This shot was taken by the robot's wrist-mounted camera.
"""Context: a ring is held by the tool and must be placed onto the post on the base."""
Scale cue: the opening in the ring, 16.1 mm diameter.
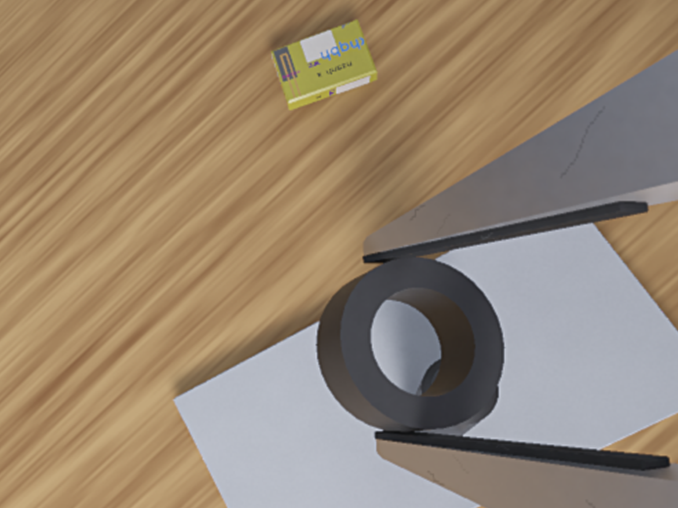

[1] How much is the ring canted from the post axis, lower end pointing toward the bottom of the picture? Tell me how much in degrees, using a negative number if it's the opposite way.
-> -3
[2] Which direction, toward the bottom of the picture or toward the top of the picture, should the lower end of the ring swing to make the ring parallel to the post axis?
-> Down
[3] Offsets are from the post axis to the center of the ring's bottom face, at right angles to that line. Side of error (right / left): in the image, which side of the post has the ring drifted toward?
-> Left
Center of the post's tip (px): (460, 388)
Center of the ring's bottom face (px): (392, 350)
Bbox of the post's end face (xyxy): [431, 361, 490, 415]
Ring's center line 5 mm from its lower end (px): (409, 345)
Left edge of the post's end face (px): (430, 389)
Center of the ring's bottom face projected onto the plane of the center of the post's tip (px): (384, 392)
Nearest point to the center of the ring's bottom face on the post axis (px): (496, 343)
